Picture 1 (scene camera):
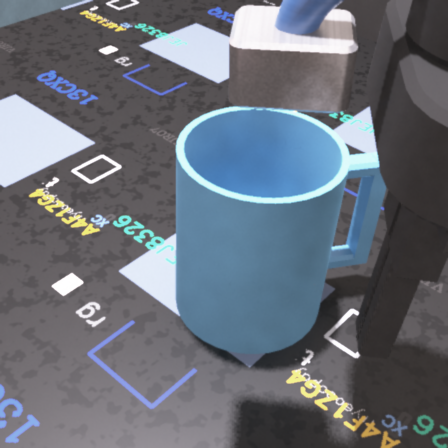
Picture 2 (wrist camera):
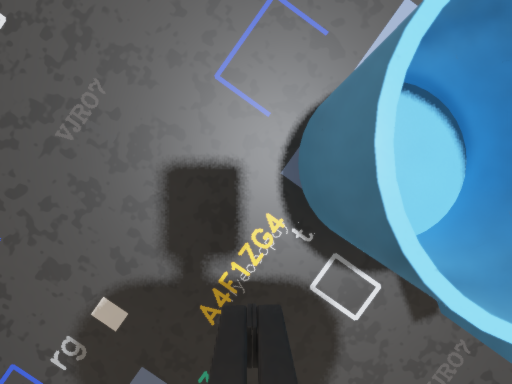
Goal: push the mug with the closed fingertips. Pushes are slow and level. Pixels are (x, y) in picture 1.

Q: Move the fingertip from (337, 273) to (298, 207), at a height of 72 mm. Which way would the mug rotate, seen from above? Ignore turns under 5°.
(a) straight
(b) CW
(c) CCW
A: c
